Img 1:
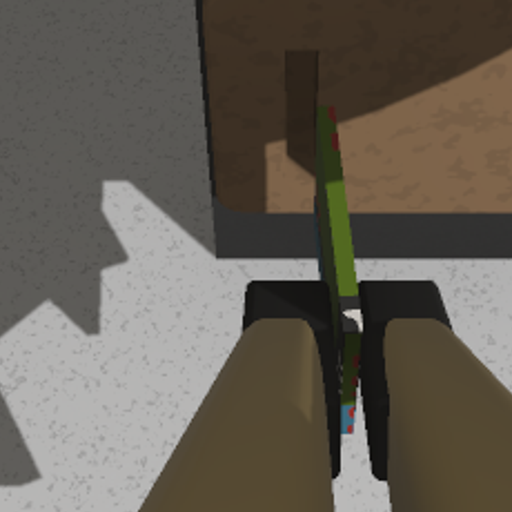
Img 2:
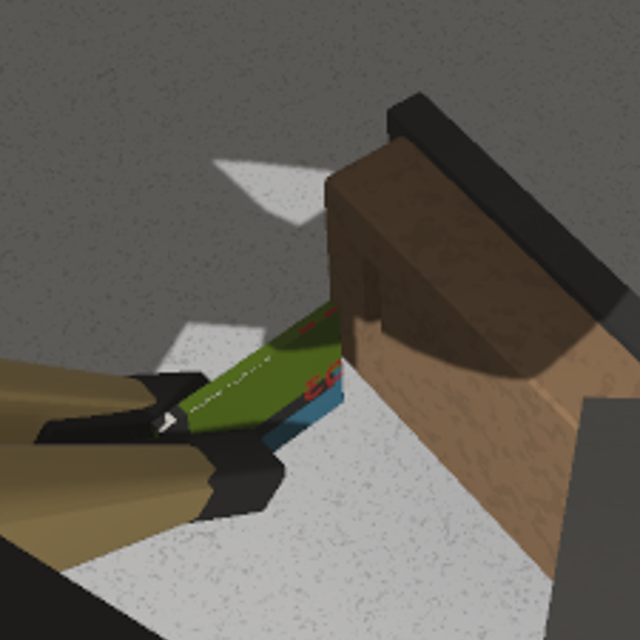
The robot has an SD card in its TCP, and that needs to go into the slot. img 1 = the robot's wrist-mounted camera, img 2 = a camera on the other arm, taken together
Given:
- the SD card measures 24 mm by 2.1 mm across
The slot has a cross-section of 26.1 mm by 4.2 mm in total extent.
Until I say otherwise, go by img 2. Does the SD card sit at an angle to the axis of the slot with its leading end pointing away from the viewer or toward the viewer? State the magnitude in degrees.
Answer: 3° away
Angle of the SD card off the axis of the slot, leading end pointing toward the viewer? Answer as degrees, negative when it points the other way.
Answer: -3
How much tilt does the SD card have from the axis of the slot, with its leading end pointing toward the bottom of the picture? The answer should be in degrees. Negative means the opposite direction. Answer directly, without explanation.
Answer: -3
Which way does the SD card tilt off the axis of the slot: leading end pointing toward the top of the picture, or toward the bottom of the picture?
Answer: up
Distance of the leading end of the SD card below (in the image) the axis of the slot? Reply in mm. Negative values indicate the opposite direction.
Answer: 2.1
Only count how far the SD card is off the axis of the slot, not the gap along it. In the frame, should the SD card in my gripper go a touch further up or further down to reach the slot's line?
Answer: up
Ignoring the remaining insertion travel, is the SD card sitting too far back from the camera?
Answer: No.
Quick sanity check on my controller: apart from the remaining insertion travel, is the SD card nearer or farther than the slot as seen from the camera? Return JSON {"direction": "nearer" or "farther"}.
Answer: {"direction": "nearer"}
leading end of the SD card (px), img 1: (323, 167)
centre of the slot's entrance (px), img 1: (301, 118)
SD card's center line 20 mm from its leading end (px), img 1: (338, 298)
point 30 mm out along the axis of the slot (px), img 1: (302, 311)
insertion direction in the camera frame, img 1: [0.00, -0.81, 0.58]
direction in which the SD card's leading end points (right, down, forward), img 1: [-0.07, -0.81, 0.59]
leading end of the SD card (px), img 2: (337, 352)
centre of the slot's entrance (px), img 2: (372, 314)
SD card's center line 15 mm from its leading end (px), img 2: (258, 407)
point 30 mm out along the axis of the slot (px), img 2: (206, 415)
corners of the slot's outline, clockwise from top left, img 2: (362, 253), (379, 270), (382, 372), (366, 355)
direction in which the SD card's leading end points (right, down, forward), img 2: [0.69, -0.52, 0.51]
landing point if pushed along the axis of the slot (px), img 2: (383, 324)
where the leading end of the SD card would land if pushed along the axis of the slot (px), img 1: (322, 116)
